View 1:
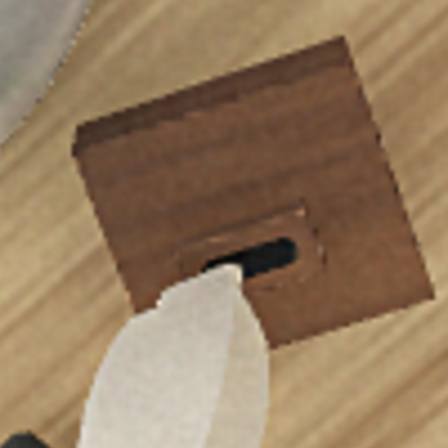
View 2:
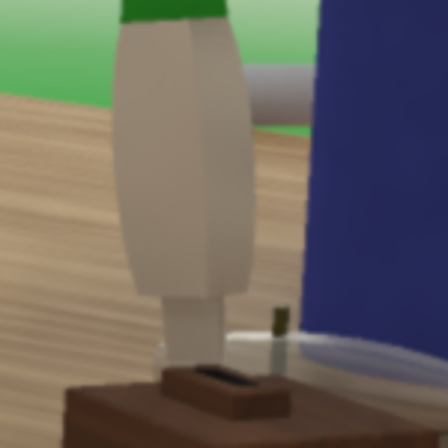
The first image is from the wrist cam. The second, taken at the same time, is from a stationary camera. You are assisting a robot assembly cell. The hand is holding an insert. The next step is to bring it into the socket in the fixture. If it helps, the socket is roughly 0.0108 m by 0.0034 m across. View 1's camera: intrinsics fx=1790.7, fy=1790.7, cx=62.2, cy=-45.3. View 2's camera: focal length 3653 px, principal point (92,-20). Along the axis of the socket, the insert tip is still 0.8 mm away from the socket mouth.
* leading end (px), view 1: (201,284)
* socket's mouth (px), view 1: (250,262)
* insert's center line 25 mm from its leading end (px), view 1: (174,416)
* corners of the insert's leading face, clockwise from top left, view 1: (160,291), (233,261), (243,277), (170,307)
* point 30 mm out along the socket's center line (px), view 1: (261,393)
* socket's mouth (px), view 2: (226,377)
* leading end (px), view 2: (196,360)
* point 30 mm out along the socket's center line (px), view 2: (241,111)
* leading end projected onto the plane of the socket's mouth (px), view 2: (196,367)
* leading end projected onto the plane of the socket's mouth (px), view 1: (201,281)

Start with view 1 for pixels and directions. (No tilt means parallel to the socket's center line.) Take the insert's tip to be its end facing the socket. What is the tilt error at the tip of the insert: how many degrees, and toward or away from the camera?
6° toward the camera

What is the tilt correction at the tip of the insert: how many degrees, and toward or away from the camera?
6° away from the camera

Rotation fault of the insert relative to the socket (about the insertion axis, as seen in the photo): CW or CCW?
CCW

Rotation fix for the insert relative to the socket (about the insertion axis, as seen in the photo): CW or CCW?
CW

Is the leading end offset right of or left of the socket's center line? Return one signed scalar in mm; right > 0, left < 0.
-5.4

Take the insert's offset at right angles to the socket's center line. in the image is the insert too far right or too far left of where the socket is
too far left

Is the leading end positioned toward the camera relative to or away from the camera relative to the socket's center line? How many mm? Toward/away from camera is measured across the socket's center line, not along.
away, 2.0 mm

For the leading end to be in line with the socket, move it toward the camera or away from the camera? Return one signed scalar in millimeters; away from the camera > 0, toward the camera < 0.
-2.0
